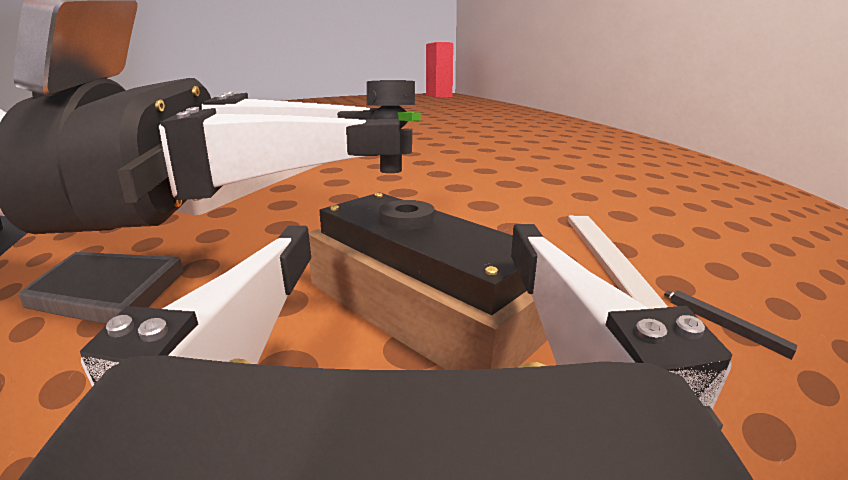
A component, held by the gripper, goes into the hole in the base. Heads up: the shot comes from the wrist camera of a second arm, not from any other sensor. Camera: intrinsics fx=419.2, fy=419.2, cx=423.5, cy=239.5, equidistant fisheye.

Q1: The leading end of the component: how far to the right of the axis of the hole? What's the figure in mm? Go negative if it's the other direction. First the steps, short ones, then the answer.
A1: Leading end at [391, 171], hole at [406, 208]
Gap along the axis ≈ 18.0 mm
Pushed straight in, it lands at [391, 212]
Its miss has a component of 15.1 px to the left
Scale that way ≈ 2.32 px/mm
Offset = 15.1 / 2.32 = 6.5 mm
So: -6.5
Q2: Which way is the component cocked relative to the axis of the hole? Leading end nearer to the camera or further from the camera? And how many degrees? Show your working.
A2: If it were straight, the component would be seen about 76° from end-on
It's seen about 81° from end-on
Its tail end leans 81 - 76 = 5° further from the camera, so its leading end points nearer to the camera
So: nearer, 5°
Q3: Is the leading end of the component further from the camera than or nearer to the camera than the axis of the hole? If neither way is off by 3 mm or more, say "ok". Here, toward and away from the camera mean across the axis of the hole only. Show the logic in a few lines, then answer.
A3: Leading end at [391, 171], hole at [406, 208]
Gap along the axis ≈ 18.0 mm
Pushed straight in, it lands at [391, 212]
Its miss has a component of 4.2 px nearer to the camera
Scale that way ≈ 0.77 px/mm
Offset = 4.2 / 0.77 = 5.5 mm
So: nearer
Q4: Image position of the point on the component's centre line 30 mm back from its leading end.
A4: [390, 98]
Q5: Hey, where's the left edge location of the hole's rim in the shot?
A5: [395, 208]
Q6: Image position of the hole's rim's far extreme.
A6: [406, 204]
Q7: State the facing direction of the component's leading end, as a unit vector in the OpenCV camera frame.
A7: [-0.01, 0.95, 0.32]
